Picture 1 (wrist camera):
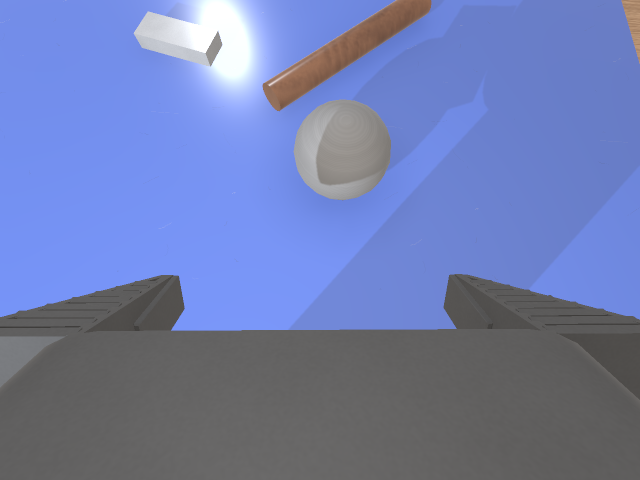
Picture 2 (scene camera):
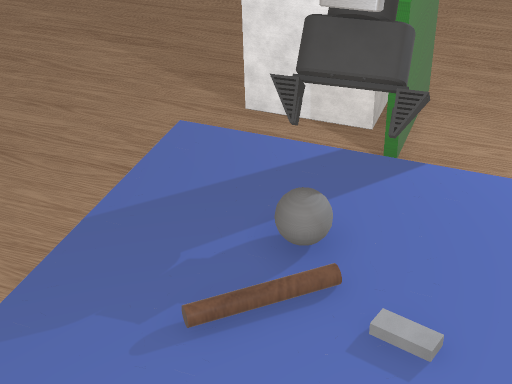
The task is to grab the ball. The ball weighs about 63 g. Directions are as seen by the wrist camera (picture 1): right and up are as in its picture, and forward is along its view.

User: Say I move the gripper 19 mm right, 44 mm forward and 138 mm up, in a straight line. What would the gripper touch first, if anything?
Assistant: Nothing
